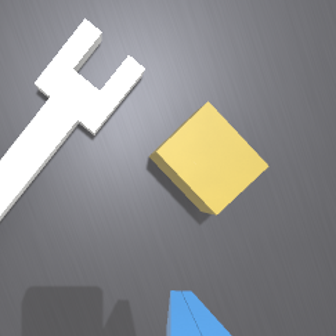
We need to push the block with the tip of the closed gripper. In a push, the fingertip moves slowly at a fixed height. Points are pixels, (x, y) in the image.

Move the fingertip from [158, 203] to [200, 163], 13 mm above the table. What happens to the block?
It slides along with almost no turn.
